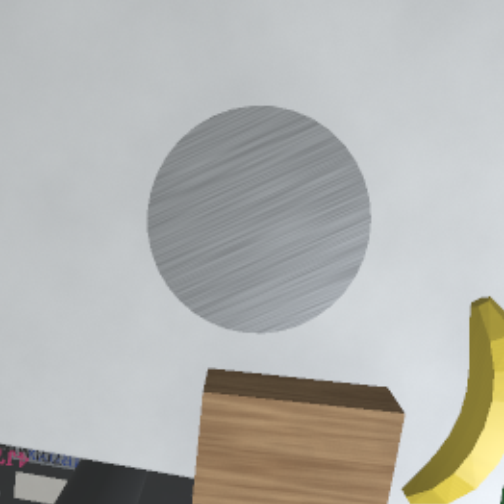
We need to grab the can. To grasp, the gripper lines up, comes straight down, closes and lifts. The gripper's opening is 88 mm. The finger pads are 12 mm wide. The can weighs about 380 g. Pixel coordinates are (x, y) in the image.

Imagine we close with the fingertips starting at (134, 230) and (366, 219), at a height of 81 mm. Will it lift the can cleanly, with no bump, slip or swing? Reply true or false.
true
